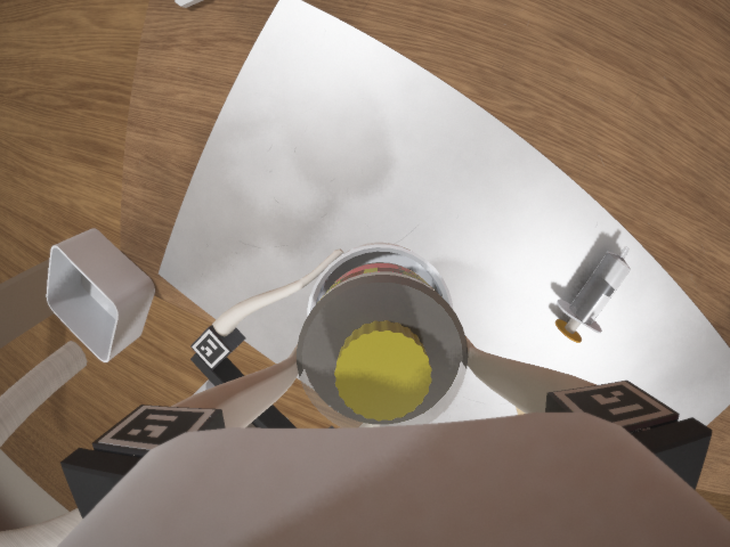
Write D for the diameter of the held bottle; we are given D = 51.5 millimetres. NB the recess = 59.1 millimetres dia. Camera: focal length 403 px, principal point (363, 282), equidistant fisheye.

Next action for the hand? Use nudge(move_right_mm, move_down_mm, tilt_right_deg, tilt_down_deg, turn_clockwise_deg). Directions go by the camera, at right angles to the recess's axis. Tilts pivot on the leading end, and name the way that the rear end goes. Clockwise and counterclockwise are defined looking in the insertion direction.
nudge(0.1, -0.1, 0, 0, 0)
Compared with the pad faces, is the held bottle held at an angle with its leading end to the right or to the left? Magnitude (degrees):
0°
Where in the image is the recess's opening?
(380, 318)
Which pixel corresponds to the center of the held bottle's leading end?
(380, 322)
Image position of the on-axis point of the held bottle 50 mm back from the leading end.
(382, 357)
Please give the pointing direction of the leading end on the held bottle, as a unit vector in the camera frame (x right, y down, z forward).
[0.03, -0.12, 0.99]
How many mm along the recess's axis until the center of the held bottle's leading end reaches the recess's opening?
Unclear when looking along the axis: roughly 0 to 14 mm. A look from the side would settle it.
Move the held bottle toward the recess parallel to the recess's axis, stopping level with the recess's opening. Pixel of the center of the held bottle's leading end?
(380, 319)
